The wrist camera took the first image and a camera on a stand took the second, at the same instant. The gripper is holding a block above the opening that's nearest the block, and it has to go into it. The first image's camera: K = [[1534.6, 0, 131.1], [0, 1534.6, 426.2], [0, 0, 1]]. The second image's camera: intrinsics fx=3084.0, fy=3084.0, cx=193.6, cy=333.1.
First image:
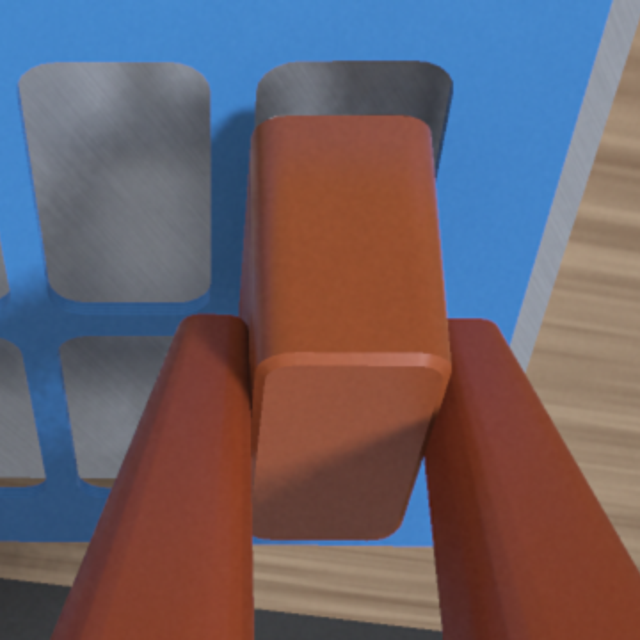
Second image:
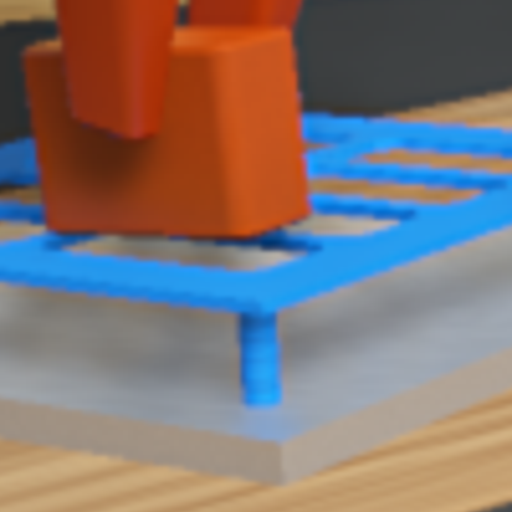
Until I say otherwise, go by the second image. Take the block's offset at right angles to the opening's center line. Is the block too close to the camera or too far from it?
Too far
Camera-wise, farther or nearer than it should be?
Farther
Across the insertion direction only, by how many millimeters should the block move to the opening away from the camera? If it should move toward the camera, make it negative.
-2.2 mm
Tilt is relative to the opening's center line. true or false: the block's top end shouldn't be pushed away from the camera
true
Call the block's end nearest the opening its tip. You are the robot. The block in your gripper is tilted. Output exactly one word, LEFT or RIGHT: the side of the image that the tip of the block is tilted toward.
RIGHT
